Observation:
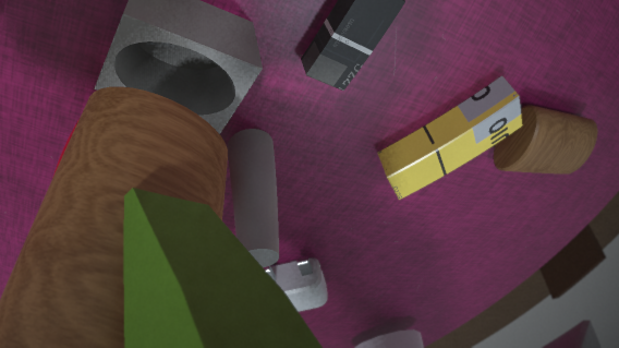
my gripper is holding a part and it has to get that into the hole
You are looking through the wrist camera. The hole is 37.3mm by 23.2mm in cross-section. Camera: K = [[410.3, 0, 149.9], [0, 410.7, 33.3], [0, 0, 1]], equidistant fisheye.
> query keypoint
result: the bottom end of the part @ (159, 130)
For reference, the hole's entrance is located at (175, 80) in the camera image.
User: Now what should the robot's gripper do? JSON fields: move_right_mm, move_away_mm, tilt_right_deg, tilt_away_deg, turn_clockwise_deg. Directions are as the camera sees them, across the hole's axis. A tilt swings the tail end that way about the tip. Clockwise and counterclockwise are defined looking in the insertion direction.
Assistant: {"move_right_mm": 2.4, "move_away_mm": 2.7, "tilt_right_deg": 4, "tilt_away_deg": -4, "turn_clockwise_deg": -9}
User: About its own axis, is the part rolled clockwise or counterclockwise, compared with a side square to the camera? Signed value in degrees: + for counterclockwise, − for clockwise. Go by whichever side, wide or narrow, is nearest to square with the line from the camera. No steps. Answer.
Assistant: -21
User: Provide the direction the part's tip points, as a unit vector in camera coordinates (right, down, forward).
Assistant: [0.19, -0.54, 0.82]
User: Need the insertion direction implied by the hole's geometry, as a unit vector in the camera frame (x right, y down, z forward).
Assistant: [0.12, -0.49, 0.87]
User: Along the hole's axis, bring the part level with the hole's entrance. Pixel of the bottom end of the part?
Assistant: (168, 72)
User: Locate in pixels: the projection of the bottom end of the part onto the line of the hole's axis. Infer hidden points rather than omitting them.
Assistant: (168, 139)
